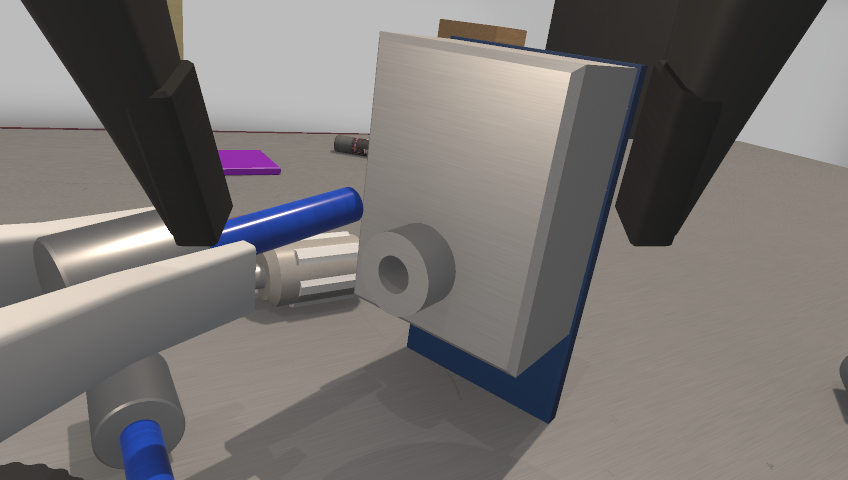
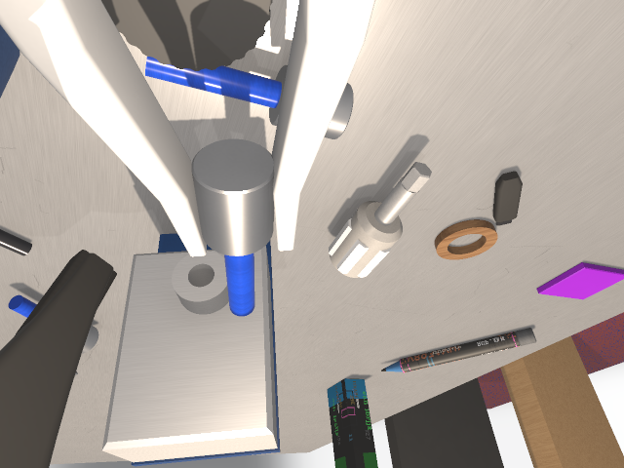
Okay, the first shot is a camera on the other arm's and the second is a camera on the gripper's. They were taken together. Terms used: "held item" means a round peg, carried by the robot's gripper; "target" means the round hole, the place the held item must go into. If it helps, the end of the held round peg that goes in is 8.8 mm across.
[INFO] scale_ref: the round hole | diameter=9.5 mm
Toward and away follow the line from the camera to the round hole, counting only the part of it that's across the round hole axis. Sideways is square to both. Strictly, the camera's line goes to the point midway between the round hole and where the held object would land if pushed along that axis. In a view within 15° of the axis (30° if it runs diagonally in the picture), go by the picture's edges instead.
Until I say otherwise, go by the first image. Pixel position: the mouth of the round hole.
[393, 274]
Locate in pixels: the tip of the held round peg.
[351, 204]
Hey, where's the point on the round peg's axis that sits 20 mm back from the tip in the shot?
[281, 225]
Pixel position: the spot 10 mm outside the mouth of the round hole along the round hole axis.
[364, 286]
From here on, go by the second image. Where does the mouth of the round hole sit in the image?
[201, 275]
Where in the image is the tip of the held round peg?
[242, 305]
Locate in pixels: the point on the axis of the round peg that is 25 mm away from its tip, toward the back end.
[239, 262]
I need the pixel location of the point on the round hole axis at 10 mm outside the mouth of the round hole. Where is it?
[195, 261]
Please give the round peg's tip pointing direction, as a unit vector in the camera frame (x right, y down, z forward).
[-0.09, 0.64, 0.76]
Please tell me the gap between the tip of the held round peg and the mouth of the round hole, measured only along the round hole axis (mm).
0.7
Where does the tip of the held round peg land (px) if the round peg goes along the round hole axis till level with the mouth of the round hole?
[242, 306]
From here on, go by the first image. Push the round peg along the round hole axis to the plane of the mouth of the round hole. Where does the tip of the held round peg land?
[353, 203]
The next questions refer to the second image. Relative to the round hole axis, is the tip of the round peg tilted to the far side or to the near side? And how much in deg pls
4° to the near side
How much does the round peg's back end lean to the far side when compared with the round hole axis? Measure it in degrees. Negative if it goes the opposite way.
4
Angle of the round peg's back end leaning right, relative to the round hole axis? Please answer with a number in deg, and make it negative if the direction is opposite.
6
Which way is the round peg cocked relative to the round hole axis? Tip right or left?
left
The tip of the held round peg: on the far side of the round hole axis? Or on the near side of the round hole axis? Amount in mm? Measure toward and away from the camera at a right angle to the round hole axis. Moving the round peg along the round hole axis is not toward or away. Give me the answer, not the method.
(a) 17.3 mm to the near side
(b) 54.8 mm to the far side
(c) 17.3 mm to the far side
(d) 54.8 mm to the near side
a
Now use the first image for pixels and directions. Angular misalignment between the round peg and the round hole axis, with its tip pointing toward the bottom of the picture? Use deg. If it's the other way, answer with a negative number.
-3
